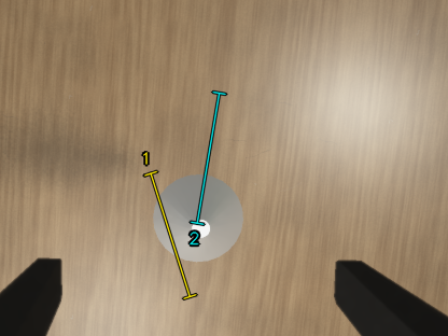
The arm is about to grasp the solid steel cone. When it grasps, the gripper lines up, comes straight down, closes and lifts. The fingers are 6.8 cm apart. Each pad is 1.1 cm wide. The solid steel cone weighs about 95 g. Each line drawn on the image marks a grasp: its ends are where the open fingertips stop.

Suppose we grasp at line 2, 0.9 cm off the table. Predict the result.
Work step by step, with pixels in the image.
Open fingertips: [197, 223] and [219, 93]
Way in: a finger hits the solid steel cone at [205, 236].
Answer: A finger hits the solid steel cone on the way in.
